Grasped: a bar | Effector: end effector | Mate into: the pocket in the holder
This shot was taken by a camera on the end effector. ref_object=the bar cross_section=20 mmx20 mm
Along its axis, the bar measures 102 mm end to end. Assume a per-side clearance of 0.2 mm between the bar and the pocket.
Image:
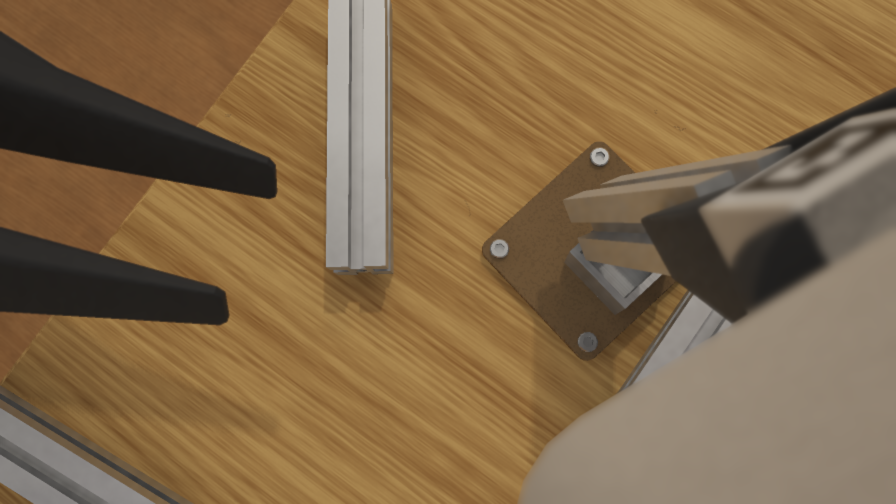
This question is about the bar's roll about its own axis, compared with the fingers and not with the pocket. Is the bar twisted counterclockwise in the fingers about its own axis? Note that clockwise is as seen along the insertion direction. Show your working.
Across its leading end, its midline runs from (592, 187) to (615, 247)
Square in the fingers, that would run from (588, 189) to (619, 245)
So it's rolled about 8° clockwise
So: No
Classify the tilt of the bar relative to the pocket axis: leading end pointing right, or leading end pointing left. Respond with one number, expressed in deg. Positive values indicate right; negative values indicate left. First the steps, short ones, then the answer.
Leading end at (603, 217)
30 mm back along its center line: (635, 217)
If it were straight, that would be at (617, 195)
The difference has a component of 17.1 px right
At about 3.73 px/mm, that's 17.1 / 3.73 = 4.6 mm
Its tail end leans asin(4.6 / 30) = 9° that way, so its leading end points left
So: -9
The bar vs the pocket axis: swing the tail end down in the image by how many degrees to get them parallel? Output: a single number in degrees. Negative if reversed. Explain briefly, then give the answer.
Leading end at (603, 217)
30 mm back along its center line: (635, 217)
If it were straight, that would be at (617, 195)
The difference has a component of 21.7 px down in the image
At about 3.6 px/mm, that's 21.7 / 3.6 = 6.0 mm
Its tail end leans asin(6.0 / 30) = 12° that way, so its leading end points up in the image
So: -12
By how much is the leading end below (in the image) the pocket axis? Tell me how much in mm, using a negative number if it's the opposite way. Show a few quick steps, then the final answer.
Leading end at (603, 217), pocket at (625, 253)
Gap along the axis ≈ 9.3 mm
Pushed straight in, it lands at (600, 223)
Its miss has a component of 30.0 px up in the image
Scale that way ≈ 3.09 px/mm
Offset = 30.0 / 3.09 = 9.7 mm
So: -9.7
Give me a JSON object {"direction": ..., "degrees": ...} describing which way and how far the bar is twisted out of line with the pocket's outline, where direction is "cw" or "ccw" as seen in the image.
{"direction": "cw", "degrees": 20}
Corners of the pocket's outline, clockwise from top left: (579, 251), (626, 209), (671, 255), (625, 298)
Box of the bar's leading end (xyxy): [562, 175, 644, 260]
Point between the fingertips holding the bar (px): (707, 218)
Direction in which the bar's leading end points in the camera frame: [-0.09, -0.05, 0.99]
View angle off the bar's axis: 16 degrees
